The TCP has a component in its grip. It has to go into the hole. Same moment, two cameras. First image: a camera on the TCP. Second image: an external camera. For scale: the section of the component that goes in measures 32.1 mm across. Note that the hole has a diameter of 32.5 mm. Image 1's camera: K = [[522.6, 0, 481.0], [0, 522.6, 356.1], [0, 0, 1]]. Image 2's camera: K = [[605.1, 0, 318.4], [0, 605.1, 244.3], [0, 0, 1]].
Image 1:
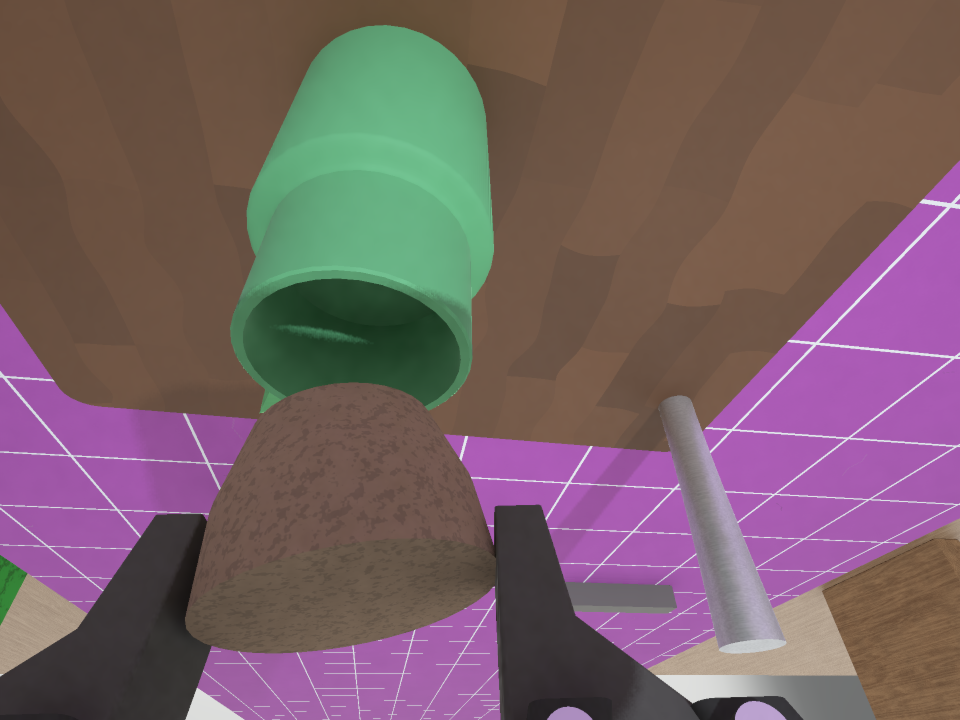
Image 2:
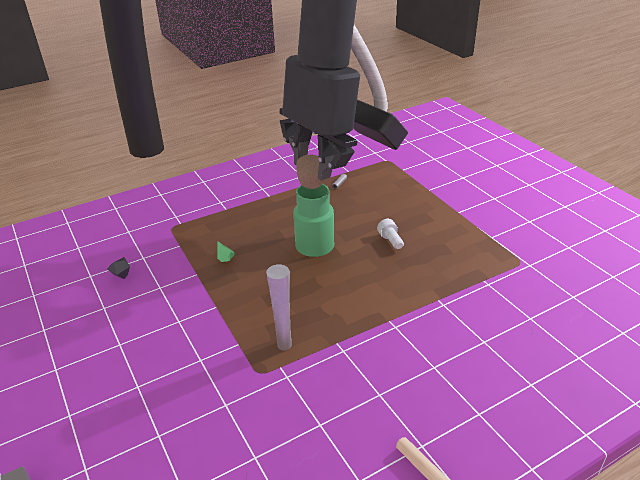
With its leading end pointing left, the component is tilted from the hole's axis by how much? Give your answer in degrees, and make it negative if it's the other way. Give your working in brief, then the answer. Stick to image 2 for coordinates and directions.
Leading end at [310, 181]
20 mm back along its center line: [312, 166]
If it were straight, that would be at [310, 164]
The difference has a component of 2.3 px right
At about 0.95 px/mm, that's 2.3 / 0.95 = 2.4 mm
Its tail end leans asin(2.4 / 20) = 7° that way, so its leading end points left
Answer: 7

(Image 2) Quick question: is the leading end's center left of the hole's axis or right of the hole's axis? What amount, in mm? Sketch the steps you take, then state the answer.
Leading end at [310, 181], hole at [312, 190]
Gap along the axis ≈ 12.9 mm
Pushed straight in, it lands at [311, 191]
Its miss has a component of 1.5 px left
Scale that way ≈ 0.92 px/mm
Offset = 1.5 / 0.92 = 1.6 mm
Answer: 1.6 mm left

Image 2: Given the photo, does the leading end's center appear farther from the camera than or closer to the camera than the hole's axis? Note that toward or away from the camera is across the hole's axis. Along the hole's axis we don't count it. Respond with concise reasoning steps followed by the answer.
Image 2: leading end at [310, 181], hole at [312, 190]
Image 1: leading end at [345, 438], hole at [355, 358]
Let g be the gap along the axis, d the offset away from image 2's camera, and s the offset to the right in image 2
s ≈ -1.6 mm
In image 2 it looks 10.3 mm out along the axis: 0.84 g + 0.54 d = 10.3
In image 1 it looks 0.6 mm across the axis (right is positive): -0.93 d + 0.36 s = 0.6
Solving: g = 13.1 mm, d = -1.3 mm
Answer: closer

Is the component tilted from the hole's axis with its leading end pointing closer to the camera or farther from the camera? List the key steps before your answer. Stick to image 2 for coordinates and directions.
If it were straight, the component would be seen about 59° from end-on
It's seen about 50° from end-on
Its tail end leans 59 - 50 = 9° closer to the camera, so its leading end points farther from the camera
Answer: farther
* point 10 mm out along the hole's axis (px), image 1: [345, 412]
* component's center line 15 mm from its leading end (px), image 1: [351, 541]
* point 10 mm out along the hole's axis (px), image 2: [312, 182]
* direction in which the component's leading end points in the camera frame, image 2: [-0.10, 0.69, 0.71]
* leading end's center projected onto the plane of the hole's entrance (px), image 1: [357, 367]

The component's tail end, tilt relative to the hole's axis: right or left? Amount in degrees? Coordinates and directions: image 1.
10 deg right

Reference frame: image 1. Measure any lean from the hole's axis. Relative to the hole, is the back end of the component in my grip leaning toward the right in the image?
Yes
